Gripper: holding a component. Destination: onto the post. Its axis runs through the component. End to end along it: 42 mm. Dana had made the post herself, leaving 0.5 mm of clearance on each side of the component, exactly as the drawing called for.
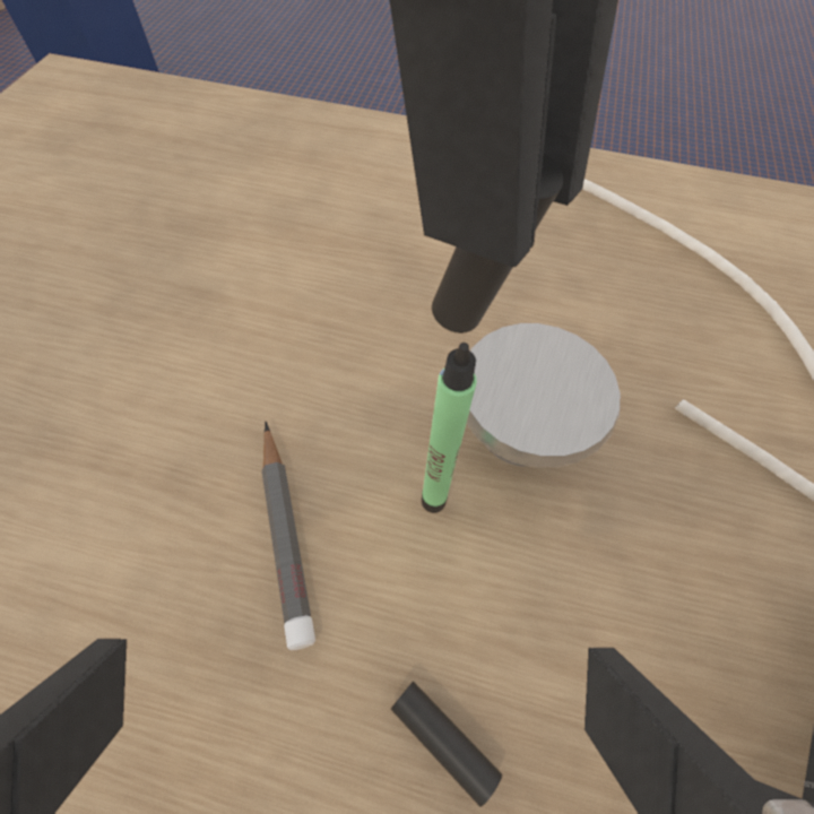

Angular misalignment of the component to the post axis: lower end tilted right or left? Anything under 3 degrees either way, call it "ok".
left
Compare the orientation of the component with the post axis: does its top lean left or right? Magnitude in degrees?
right, 12 degrees
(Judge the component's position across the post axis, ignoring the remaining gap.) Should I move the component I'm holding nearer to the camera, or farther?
I should move it nearer.
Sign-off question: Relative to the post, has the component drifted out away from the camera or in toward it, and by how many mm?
Out away from the camera, 0.8 mm
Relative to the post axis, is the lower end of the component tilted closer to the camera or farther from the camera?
farther
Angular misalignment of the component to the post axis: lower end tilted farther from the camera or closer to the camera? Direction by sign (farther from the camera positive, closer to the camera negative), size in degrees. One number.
4
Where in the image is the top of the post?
(464, 346)
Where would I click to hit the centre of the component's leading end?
(456, 311)
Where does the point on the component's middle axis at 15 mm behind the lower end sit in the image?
(476, 272)
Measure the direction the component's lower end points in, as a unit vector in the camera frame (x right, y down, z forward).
[-0.21, 0.41, 0.89]
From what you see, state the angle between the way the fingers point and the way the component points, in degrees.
22 degrees
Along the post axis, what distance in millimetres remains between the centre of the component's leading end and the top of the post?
11.8 mm
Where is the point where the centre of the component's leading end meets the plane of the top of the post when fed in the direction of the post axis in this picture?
(451, 341)
